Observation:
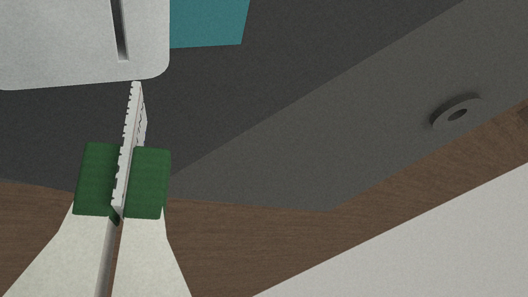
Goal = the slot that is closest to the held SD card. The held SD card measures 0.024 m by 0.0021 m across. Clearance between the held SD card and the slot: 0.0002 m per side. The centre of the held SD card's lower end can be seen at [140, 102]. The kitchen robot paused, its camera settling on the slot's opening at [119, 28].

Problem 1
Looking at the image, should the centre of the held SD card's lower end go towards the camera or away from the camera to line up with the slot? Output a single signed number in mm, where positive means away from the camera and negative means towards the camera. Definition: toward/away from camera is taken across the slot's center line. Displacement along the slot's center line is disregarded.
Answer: -13.3
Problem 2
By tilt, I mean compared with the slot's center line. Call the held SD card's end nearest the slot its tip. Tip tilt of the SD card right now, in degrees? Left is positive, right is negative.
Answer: -17°
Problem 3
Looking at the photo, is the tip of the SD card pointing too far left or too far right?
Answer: It's pointing too far right.
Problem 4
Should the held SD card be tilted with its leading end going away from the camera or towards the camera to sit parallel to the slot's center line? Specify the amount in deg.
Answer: away, 11 deg
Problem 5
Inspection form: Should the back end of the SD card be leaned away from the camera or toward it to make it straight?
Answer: The back end should be leaned 11° toward the camera.
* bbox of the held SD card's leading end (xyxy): [132, 80, 147, 120]
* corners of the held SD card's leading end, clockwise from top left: [132, 80], [140, 81], [147, 120], [140, 120]
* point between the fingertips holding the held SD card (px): [131, 154]
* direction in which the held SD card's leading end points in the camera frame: [0.02, -0.93, 0.36]
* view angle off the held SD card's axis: 64 deg
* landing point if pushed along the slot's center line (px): [133, 63]
